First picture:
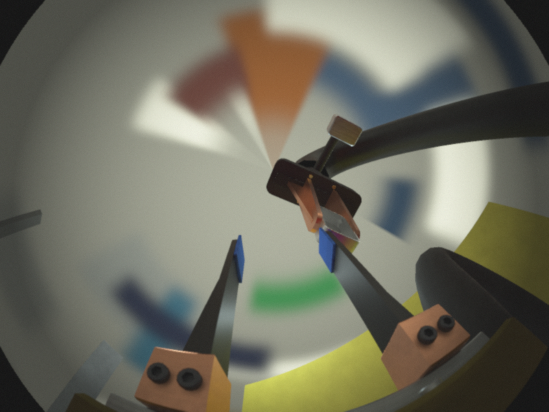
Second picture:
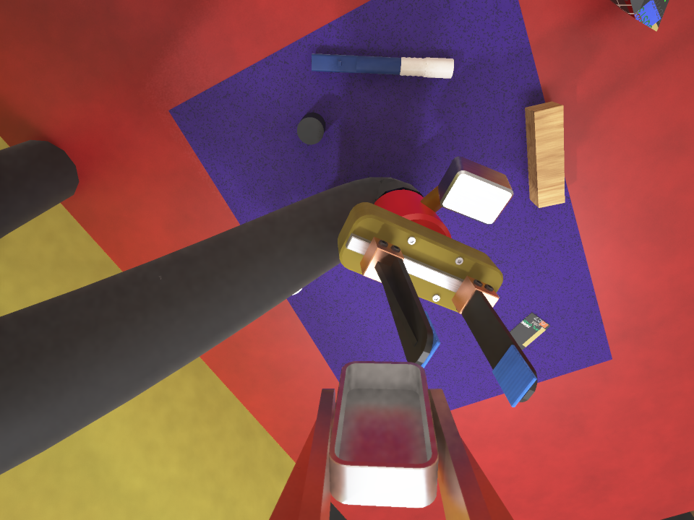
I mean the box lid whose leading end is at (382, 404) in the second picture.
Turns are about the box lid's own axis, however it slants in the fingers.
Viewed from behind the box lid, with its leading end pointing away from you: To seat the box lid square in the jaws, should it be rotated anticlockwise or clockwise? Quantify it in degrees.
clockwise, 3°
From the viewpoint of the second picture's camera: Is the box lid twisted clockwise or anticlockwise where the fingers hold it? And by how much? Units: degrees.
clockwise, 3°
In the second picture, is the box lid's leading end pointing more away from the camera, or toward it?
toward
